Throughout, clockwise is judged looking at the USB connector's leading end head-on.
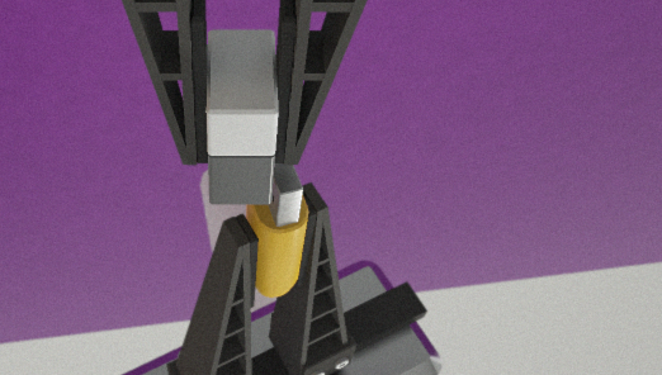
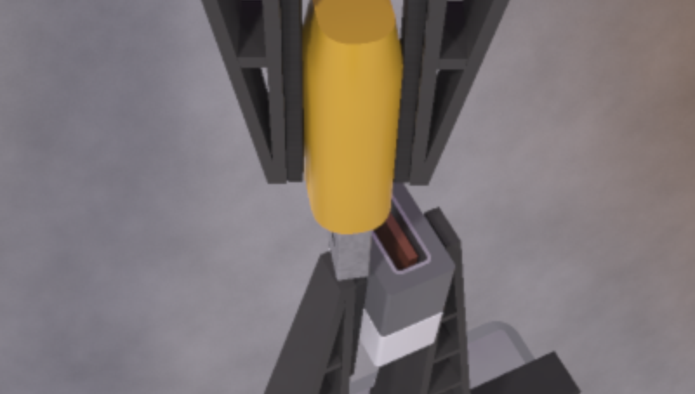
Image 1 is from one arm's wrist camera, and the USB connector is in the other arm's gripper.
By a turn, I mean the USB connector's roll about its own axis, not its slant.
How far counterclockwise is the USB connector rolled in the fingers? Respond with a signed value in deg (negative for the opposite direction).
-11
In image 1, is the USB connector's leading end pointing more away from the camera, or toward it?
Toward
